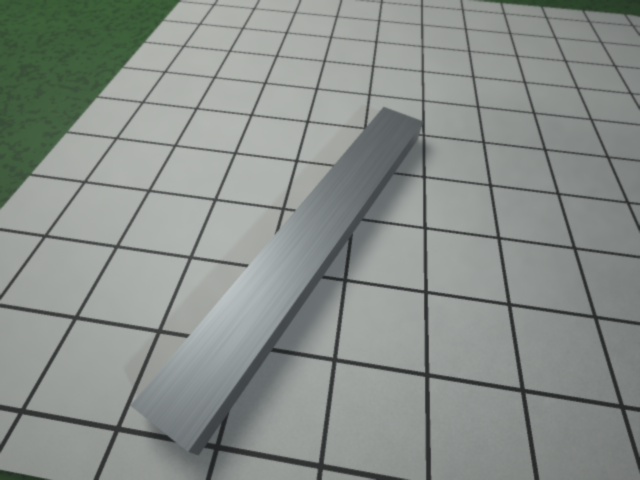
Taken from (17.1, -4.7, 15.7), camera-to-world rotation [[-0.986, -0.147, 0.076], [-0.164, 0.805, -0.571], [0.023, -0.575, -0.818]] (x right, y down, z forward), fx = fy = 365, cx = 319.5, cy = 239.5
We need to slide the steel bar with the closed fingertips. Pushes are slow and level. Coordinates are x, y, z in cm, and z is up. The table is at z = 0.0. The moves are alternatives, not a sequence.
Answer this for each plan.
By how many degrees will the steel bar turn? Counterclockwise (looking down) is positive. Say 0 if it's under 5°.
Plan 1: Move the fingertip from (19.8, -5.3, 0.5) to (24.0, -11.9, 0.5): -30
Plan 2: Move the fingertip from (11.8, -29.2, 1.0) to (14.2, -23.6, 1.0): 0
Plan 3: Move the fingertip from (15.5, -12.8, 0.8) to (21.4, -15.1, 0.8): -25
